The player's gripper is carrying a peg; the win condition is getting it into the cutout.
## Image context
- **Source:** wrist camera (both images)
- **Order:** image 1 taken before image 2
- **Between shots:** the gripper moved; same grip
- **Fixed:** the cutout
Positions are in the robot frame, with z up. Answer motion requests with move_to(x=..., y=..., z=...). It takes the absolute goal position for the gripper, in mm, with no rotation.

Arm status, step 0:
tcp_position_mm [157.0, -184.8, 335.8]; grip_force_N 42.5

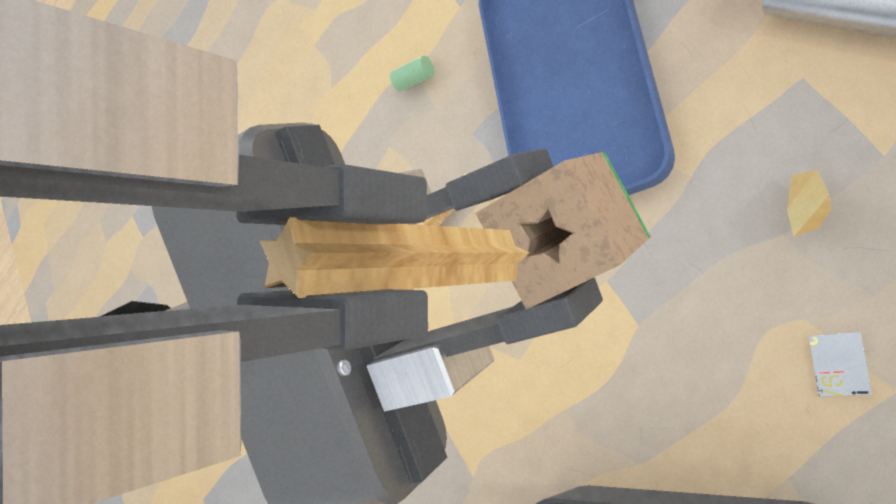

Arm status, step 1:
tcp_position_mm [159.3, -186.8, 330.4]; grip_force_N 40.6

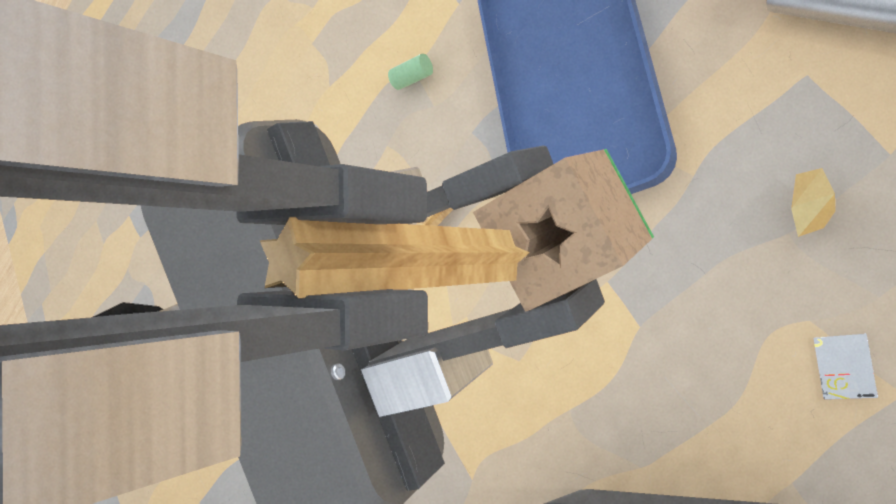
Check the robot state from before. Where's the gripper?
[159.3, -186.8, 330.4]
